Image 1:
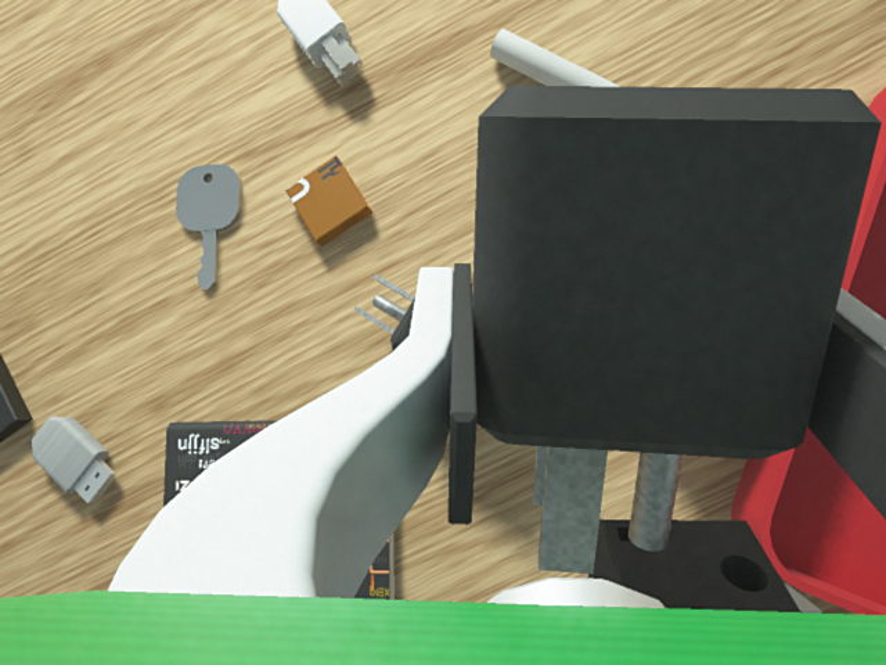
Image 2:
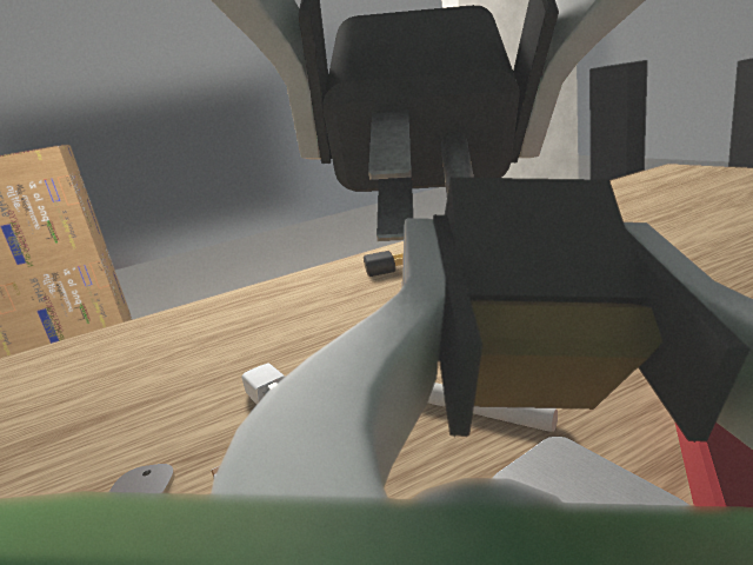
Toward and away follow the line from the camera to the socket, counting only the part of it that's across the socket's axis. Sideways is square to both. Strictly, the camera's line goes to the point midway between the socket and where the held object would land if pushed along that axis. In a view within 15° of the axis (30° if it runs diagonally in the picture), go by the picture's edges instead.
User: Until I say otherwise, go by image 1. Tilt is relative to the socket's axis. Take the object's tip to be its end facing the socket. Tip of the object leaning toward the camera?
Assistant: Yes
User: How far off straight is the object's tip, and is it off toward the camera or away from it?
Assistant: 8°, toward the camera
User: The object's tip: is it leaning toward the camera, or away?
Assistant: toward
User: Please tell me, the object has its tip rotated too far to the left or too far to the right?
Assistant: Too far to the right.
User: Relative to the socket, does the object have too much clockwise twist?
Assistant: Yes.
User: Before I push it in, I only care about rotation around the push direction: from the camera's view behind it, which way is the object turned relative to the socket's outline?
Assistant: Clockwise
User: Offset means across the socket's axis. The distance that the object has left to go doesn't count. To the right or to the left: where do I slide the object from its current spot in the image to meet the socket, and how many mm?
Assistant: To the right, 12.2 mm
